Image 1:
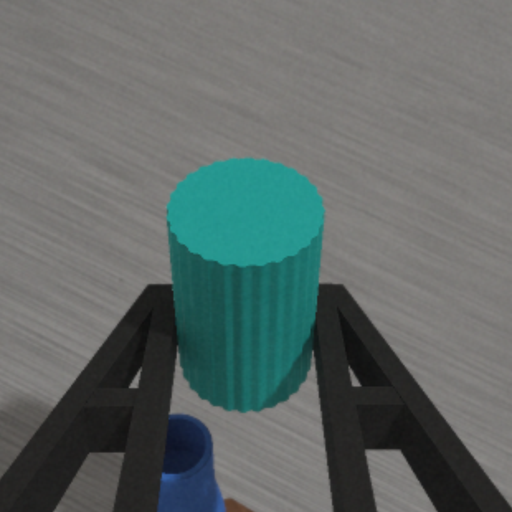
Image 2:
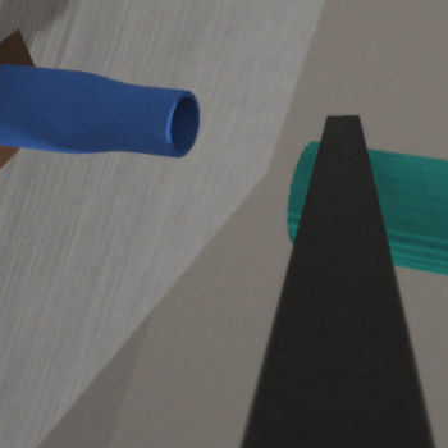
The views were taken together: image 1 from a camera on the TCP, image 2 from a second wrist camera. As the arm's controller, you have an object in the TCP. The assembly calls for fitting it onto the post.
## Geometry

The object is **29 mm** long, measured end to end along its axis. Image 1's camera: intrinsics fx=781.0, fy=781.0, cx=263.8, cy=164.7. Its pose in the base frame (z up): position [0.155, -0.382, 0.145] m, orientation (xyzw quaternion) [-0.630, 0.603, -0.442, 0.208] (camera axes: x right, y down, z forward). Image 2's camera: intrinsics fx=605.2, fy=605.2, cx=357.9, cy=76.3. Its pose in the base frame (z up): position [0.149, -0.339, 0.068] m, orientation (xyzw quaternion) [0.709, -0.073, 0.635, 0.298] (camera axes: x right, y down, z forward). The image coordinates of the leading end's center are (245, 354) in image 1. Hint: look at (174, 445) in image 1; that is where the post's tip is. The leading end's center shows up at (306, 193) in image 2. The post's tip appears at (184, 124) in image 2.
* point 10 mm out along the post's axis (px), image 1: (170, 407)
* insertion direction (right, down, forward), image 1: [-0.01, 0.79, 0.61]
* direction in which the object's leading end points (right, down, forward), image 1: [-0.01, 0.76, 0.65]
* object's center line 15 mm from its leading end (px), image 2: (387, 206)
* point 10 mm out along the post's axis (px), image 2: (236, 129)
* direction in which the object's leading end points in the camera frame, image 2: [-0.96, -0.11, 0.24]
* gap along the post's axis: 22.4 mm
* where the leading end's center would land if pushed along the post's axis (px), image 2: (192, 178)
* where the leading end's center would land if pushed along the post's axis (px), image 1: (246, 444)
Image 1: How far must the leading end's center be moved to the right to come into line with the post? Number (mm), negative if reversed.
-11.5
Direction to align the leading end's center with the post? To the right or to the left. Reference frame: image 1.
left
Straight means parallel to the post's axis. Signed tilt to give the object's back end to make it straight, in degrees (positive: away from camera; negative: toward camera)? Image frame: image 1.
+3°
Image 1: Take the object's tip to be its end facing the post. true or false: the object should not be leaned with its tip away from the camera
true
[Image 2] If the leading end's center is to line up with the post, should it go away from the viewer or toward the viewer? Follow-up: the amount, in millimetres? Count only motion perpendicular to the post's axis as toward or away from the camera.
toward, 6.4 mm
